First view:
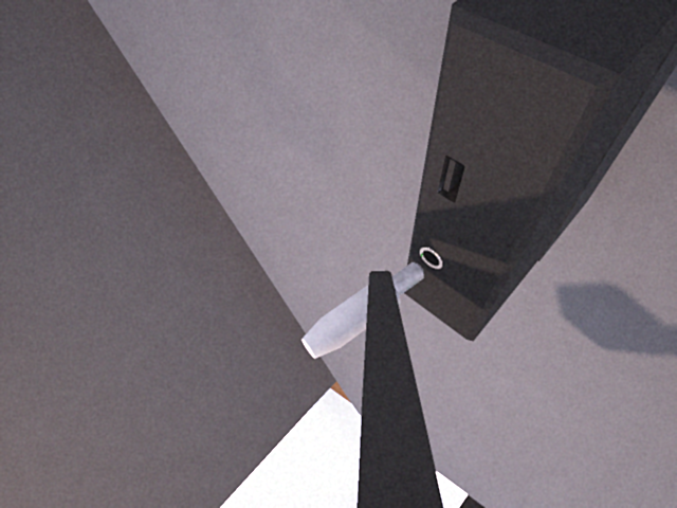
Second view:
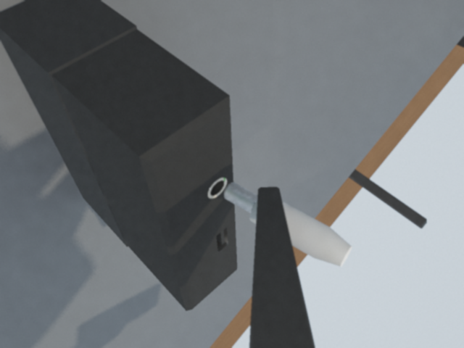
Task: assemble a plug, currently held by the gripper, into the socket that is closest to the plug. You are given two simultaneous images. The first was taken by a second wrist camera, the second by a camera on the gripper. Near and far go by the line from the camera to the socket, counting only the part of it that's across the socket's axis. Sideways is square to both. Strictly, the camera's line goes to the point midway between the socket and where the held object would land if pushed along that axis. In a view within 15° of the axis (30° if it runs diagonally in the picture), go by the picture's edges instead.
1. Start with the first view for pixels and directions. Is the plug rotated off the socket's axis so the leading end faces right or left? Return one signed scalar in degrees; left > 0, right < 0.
-10
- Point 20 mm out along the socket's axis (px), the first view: [385, 306]
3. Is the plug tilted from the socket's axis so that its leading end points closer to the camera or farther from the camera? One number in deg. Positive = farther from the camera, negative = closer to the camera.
-4
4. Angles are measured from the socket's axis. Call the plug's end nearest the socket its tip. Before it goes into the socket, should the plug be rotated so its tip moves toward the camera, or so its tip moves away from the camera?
It should be rotated so its tip moves away from the camera.
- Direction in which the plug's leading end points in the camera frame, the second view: [-0.81, -0.44, 0.40]
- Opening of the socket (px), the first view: [431, 258]
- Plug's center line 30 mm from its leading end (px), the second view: [318, 240]
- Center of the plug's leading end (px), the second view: [227, 189]
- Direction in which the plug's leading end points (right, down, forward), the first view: [0.80, -0.53, 0.28]
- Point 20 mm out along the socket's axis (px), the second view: [265, 229]
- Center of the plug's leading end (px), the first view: [419, 269]
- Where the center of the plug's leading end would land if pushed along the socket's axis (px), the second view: [219, 181]
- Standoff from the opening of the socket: 3.8 mm
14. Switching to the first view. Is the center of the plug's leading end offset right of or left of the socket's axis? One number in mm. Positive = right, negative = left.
-0.3
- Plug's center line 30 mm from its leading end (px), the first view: [334, 330]
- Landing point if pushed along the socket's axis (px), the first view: [427, 260]
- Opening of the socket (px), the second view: [217, 188]
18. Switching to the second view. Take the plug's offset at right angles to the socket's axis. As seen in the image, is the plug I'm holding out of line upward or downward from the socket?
upward
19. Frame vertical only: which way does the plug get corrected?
Toward the bottom
